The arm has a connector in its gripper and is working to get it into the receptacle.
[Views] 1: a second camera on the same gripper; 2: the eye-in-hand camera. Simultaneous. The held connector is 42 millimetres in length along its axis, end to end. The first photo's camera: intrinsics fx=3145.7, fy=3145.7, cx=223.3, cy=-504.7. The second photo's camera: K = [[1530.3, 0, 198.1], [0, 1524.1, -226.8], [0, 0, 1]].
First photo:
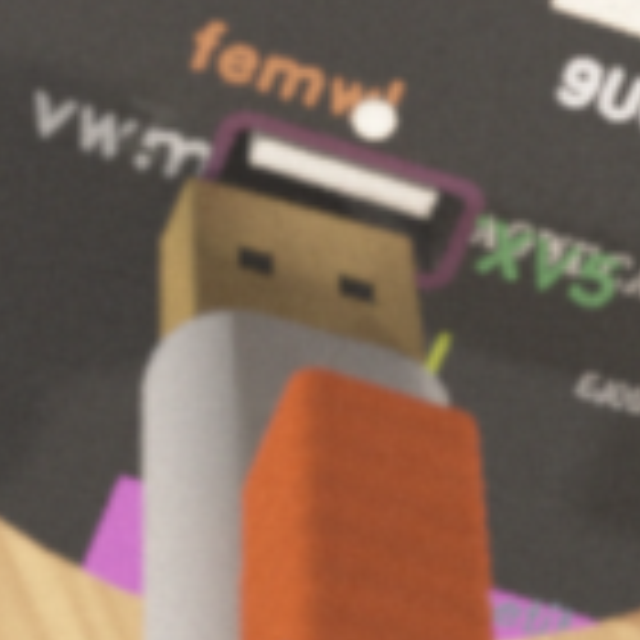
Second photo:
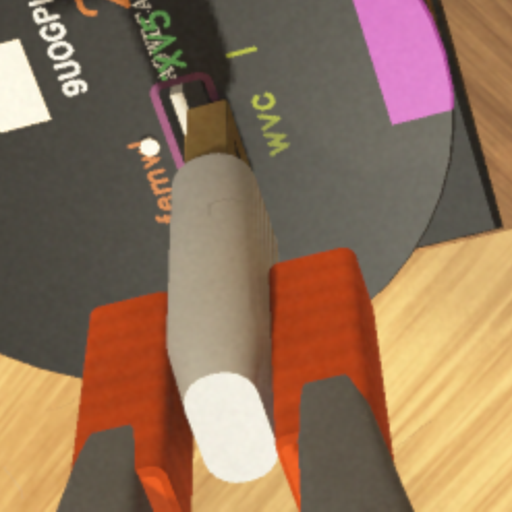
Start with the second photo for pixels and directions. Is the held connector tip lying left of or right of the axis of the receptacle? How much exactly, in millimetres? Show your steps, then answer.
Tip at x=223, y=152, receptacle at x=197, y=133
Gap along the axis ≈ 1.5 mm
Pushed straight in, it lands at x=223, y=143
Its miss has a component of 25.4 px right
Scale that way ≈ 9.43 px/mm
Offset = 25.4 / 9.43 = 2.7 mm
So: 2.7 mm right

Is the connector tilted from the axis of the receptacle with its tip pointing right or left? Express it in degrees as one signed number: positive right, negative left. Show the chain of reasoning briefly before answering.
Tip at x=223, y=152
30 mm back along its center line: x=228, y=332
If it were straight, that would be at x=222, y=351
The difference has a component of 5.8 px right
At about 11.55 px/mm, that's 5.8 / 11.55 = 0.5 mm
Its rear end leans asin(0.5 / 30) = 1° that way, so its tip points left
So: -1

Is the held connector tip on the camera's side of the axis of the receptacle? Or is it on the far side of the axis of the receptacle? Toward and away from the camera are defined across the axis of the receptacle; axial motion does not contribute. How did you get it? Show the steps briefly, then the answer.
The second photo: tip at x=223, y=152, receptacle at x=197, y=133
The first photo: tip at x=285, y=240, receptacle at x=337, y=200
Let g be the gap along the axis, d the offset away from the second photo's camera, and s the offset to the right in the second photo
s ≈ 2.7 mm
In the second photo it looks 1.9 mm out along the axis: 0.55 g + 0.83 d - 0.01 s = 1.9
In the first photo it looks 1.9 mm out along the axis: 0.54 g - 0.54 d + 0.65 s = 1.9
Solving: g = 1.6 mm, d = 1.3 mm
So: far side

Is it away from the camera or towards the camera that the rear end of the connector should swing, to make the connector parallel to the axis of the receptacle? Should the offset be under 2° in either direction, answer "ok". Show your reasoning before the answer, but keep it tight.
Tip at x=223, y=152
30 mm back along its center line: x=228, y=332
If it were straight, that would be at x=222, y=351
The difference has a component of 18.3 px towards the camera
At about 9.32 px/mm, that's 18.3 / 9.32 = 2.0 mm
Its rear end leans asin(2.0 / 30) = 4° that way, so its tip points away from the camera
So: away
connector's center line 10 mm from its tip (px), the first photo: x=294, y=367
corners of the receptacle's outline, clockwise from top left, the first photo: x=238, y=123, x=470, y=197, x=434, y=276, x=205, y=204
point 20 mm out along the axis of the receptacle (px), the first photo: x=344, y=446
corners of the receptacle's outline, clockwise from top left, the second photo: x=156, y=90, x=203, y=78, x=238, y=175, x=192, y=186
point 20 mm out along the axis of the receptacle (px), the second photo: x=193, y=253
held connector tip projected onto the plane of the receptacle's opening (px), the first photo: x=285, y=223

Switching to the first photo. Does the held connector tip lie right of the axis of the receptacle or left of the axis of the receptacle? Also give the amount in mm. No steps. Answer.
2.7 mm left

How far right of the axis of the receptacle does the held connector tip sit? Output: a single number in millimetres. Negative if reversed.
-2.7

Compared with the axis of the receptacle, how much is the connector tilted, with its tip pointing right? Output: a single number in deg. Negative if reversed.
-2

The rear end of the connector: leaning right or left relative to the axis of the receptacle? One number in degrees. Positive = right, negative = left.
2
